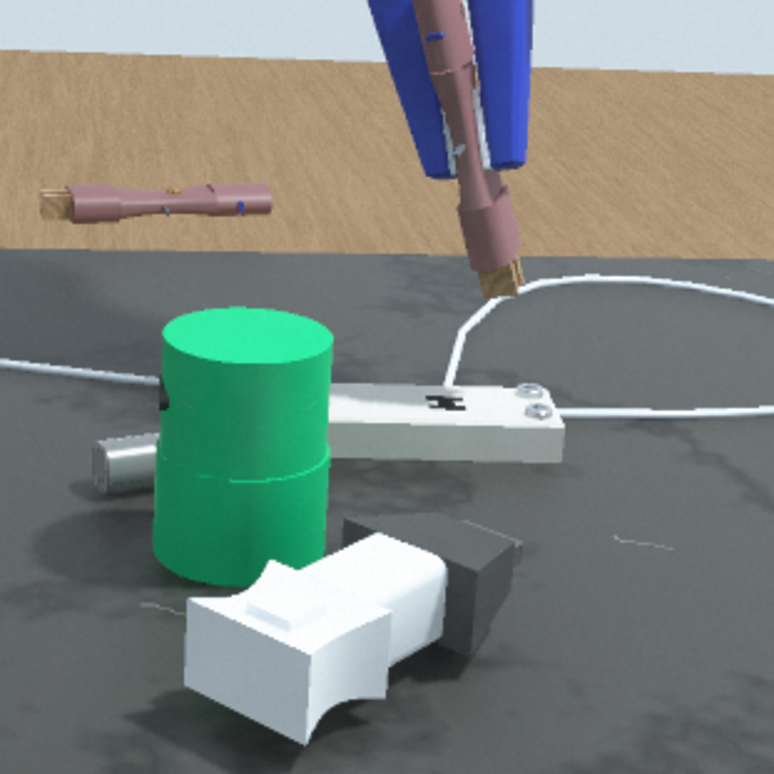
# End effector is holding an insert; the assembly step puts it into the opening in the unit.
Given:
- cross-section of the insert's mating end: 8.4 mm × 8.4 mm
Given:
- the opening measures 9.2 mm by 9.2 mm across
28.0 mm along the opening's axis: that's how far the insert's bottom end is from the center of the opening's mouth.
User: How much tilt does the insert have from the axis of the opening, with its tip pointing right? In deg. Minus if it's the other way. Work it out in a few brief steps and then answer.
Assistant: Tip at (504, 291)
50 mm back along its center line: (458, 92)
If it were straight, that would be at (522, 86)
The difference has a component of 62.9 px left
At about 4.31 px/mm, that's 62.9 / 4.31 = 14.6 mm
Its top leans asin(14.6 / 50) = 17° that way, so its tip points right
Answer: 17
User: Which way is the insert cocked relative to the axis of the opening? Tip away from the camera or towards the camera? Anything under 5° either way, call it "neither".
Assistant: neither
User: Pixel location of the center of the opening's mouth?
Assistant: (446, 403)
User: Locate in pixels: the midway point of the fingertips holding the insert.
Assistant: (476, 173)
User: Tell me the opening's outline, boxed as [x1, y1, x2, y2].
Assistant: [425, 395, 466, 410]
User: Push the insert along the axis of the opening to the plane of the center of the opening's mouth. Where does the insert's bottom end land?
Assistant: (494, 400)
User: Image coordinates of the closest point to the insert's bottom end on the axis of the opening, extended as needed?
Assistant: (454, 293)
